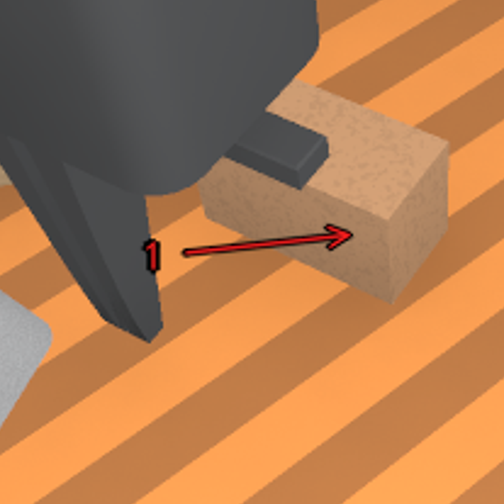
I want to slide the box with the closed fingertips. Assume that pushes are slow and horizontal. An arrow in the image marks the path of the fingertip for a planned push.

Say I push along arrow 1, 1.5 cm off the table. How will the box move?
It slides, and turns counterclockwise by about 15° (seen from above).
